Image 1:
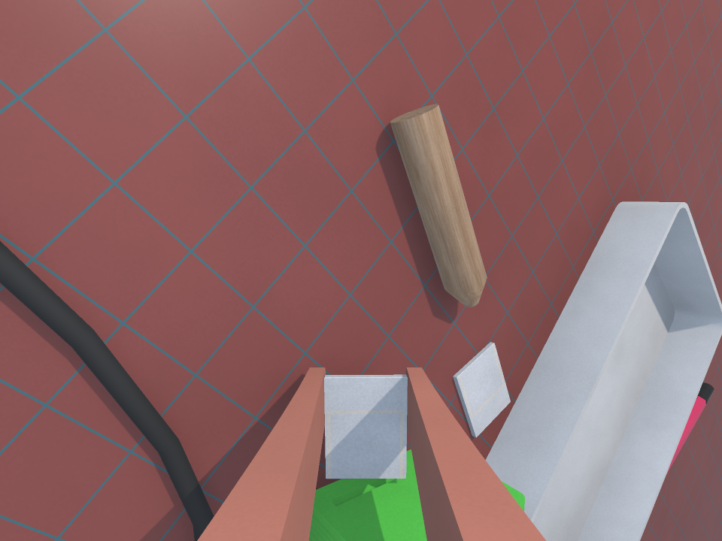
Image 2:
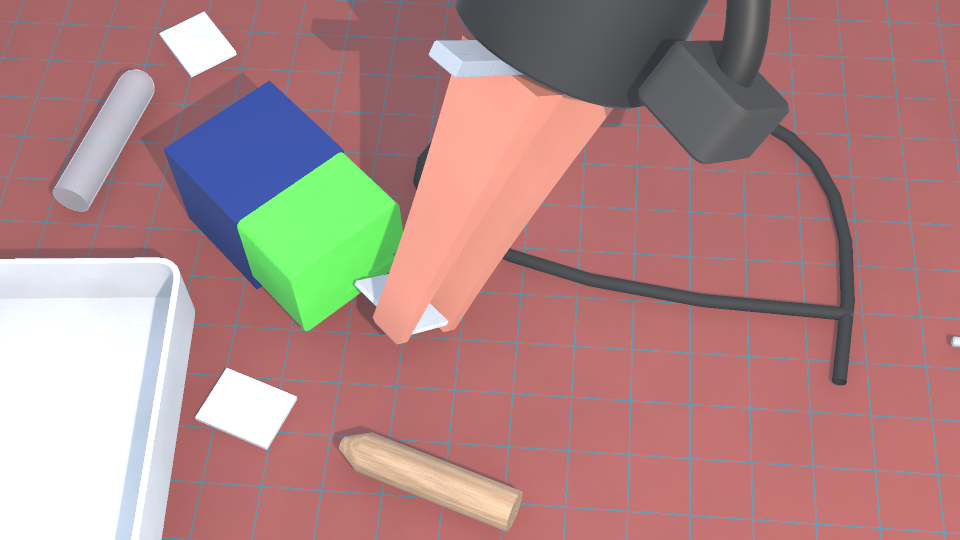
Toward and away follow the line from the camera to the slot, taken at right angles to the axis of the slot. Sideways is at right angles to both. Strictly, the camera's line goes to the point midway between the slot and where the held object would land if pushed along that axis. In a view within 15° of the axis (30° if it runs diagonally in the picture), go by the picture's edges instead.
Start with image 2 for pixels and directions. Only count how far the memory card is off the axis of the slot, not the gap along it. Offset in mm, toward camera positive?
-0.9 mm

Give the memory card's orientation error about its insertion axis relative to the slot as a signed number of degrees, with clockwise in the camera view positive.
35.9°

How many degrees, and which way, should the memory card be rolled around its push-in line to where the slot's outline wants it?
35.9° counterclockwise.
